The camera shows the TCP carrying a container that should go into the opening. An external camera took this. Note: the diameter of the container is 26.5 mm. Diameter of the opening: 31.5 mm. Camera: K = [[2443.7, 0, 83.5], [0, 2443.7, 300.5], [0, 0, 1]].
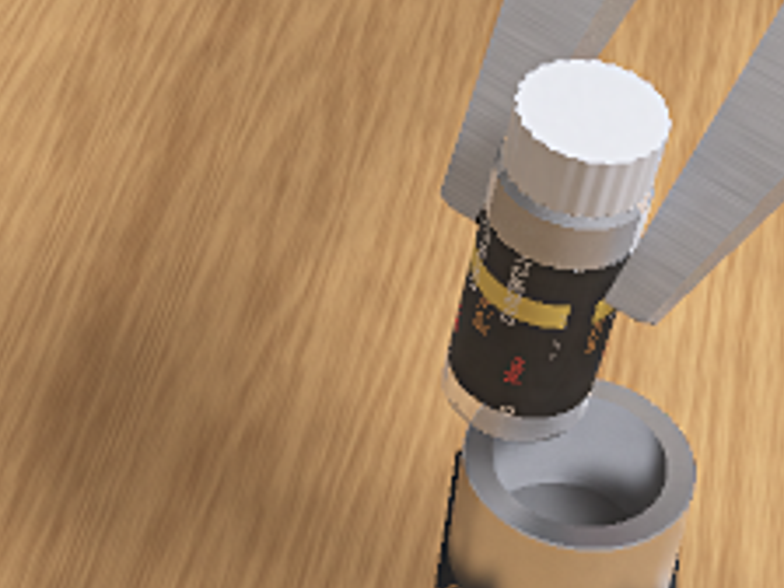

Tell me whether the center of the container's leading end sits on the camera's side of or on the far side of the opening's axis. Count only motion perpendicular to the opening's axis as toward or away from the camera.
far side

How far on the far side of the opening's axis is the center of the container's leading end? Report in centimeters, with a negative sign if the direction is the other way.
0.77
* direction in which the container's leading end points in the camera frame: [-0.06, 0.68, 0.73]
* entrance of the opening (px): [579, 459]
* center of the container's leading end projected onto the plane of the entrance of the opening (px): [509, 413]
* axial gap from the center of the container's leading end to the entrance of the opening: 0.55 cm

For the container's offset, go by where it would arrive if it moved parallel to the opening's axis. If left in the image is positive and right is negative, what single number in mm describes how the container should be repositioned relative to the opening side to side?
-13.8 mm
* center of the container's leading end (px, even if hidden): [512, 393]
